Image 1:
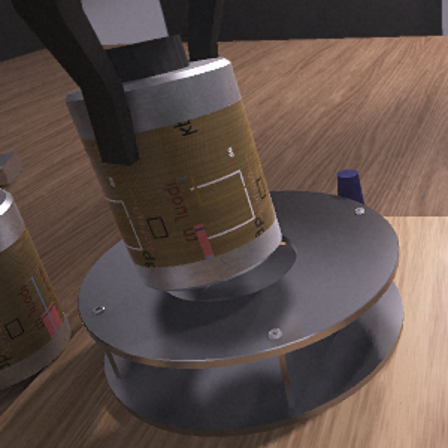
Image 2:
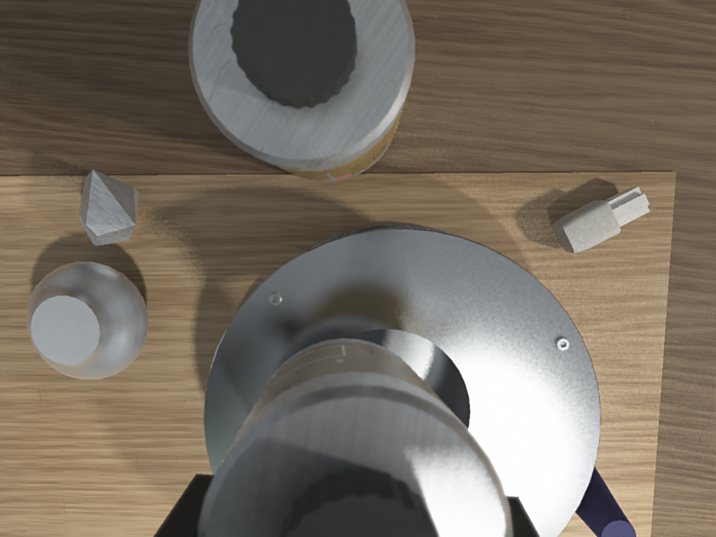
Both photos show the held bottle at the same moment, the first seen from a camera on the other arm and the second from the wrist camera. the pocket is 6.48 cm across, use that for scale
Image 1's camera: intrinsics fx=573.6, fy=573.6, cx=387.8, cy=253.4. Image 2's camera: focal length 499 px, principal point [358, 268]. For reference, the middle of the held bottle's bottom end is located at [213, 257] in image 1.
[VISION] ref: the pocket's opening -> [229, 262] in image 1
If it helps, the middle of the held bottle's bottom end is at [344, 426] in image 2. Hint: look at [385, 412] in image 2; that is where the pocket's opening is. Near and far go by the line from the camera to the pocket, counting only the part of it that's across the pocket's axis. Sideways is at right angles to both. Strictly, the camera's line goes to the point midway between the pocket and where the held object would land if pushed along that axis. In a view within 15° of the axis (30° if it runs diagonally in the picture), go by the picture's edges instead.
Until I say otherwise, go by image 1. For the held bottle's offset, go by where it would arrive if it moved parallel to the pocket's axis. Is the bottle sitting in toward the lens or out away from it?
in
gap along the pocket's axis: 12 mm
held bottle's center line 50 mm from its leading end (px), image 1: [175, 150]
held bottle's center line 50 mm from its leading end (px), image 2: [351, 484]
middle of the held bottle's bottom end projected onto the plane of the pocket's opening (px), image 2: [346, 413]
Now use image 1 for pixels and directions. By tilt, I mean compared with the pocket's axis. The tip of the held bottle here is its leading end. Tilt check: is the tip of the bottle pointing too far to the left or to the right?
right
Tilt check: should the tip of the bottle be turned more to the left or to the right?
left
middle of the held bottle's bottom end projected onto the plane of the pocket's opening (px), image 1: [219, 279]
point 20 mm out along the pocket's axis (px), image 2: [386, 436]
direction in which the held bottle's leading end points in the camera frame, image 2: [-0.06, 0.02, 1.00]
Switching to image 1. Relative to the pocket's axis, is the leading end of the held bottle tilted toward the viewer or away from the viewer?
toward
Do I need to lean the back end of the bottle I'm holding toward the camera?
Yes.
